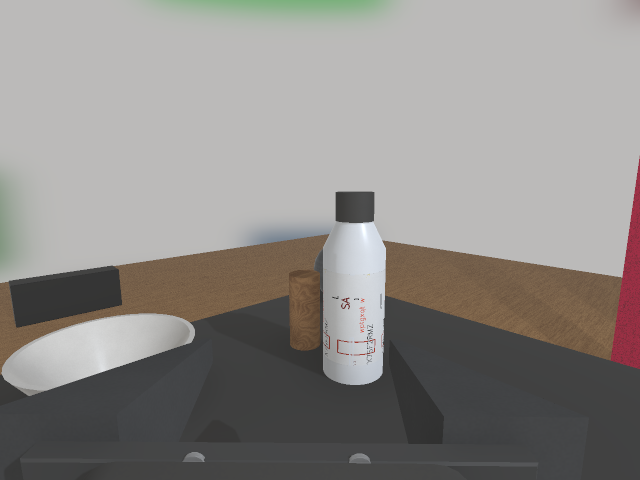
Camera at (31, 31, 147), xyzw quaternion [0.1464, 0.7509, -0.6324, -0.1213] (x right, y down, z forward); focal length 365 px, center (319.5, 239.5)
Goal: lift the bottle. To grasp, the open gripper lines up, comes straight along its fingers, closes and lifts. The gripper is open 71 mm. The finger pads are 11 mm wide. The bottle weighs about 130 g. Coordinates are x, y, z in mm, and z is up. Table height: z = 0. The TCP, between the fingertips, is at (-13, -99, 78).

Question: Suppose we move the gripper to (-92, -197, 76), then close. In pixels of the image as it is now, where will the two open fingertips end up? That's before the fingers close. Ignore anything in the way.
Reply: (310, 276) and (408, 276)

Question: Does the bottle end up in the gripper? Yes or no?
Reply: Yes
